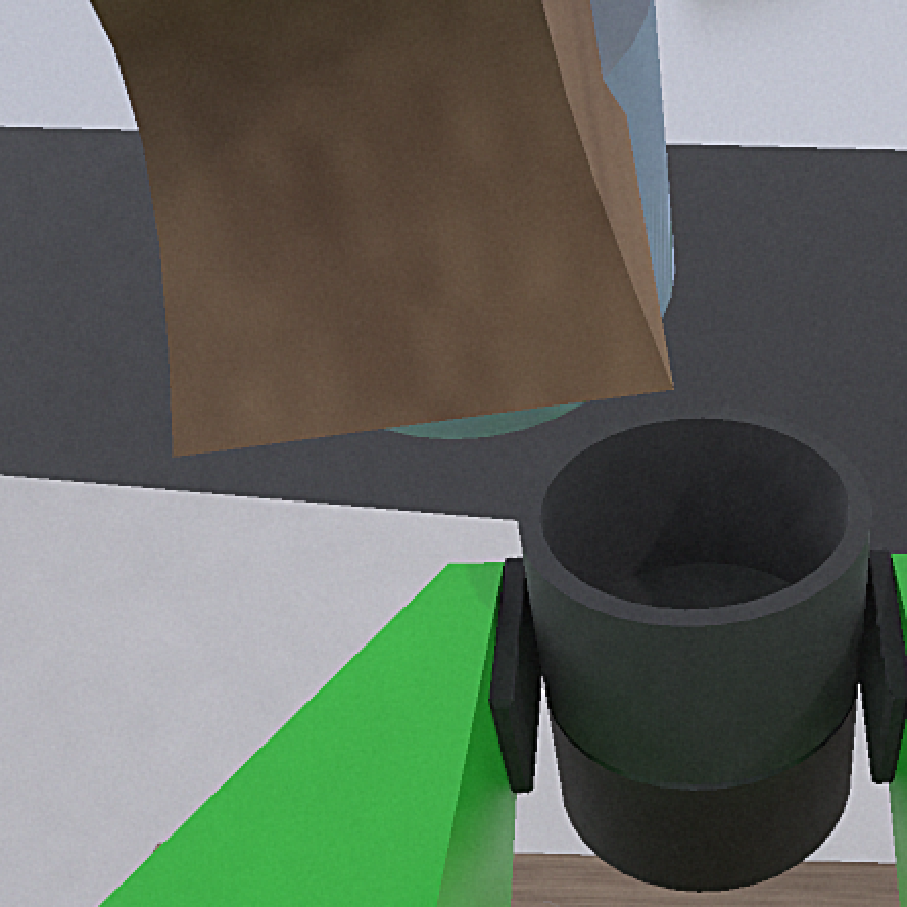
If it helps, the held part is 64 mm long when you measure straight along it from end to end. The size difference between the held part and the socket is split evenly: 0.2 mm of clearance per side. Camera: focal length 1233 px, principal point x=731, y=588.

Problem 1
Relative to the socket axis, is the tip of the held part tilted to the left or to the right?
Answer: Right
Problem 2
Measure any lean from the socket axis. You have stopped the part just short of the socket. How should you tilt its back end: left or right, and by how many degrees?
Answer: Right, 2.6°
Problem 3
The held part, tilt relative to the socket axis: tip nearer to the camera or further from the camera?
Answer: Further
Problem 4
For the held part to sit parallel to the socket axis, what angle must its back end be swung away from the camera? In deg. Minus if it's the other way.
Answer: +18.4
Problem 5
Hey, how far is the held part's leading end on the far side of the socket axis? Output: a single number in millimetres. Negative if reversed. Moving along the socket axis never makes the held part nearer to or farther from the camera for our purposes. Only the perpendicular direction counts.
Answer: -9
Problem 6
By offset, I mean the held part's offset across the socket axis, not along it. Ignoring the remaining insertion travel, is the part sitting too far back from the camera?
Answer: No.
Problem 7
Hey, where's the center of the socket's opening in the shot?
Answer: x=695, y=504
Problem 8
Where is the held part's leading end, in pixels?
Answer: x=476, y=285
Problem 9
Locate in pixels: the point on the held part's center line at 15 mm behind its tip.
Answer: x=418, y=75
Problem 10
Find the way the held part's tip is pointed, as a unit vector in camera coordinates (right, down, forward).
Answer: [0.02, 0.49, 0.87]
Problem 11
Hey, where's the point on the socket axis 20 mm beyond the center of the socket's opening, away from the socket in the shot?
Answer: x=685, y=279
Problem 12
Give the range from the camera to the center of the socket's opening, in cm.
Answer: 10.0 cm
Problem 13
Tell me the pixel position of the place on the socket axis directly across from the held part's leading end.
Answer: x=682, y=207
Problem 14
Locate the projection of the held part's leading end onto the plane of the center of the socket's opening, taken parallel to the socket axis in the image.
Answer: x=527, y=593
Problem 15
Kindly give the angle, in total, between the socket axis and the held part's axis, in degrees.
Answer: 18.6°
